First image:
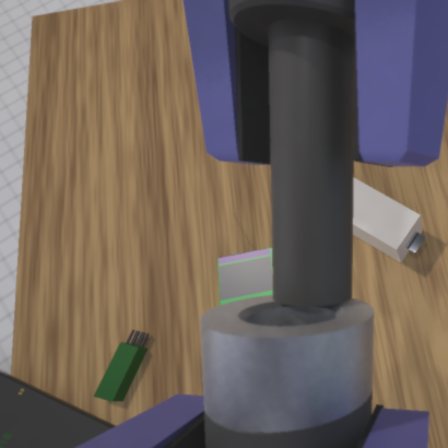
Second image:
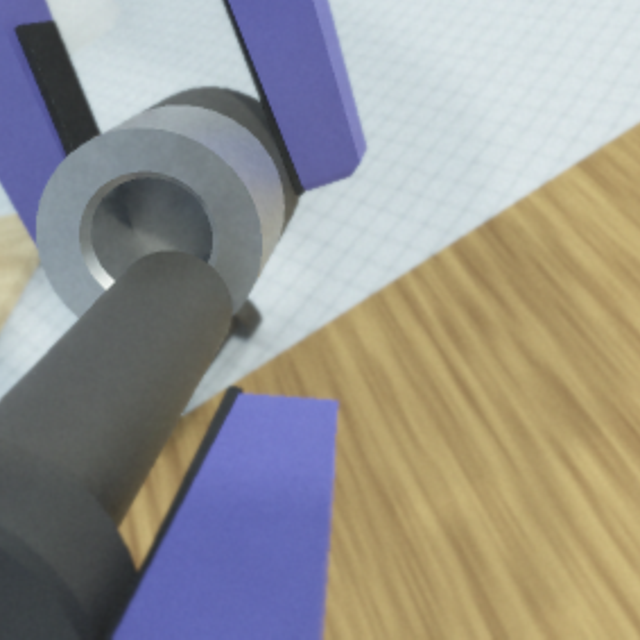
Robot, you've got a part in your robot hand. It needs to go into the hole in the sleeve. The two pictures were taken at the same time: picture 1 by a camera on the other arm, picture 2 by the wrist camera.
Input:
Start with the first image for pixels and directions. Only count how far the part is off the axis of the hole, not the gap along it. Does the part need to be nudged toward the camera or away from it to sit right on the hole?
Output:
Toward it

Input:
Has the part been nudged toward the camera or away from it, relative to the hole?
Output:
Away from it

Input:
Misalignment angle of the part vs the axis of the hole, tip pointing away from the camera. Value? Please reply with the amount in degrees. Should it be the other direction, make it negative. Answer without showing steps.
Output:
0

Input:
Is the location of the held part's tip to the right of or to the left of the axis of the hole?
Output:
right

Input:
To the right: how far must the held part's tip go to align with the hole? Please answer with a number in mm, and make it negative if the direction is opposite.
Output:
-2.8
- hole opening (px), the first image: (293, 311)
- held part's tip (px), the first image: (313, 296)
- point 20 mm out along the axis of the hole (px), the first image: (291, 163)
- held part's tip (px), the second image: (173, 307)
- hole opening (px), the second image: (148, 239)
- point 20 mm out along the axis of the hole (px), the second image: (56, 332)
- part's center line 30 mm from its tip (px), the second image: (24, 507)
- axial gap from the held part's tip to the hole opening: 0.5 mm
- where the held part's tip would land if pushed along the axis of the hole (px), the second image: (174, 305)
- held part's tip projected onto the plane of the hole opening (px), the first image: (313, 299)
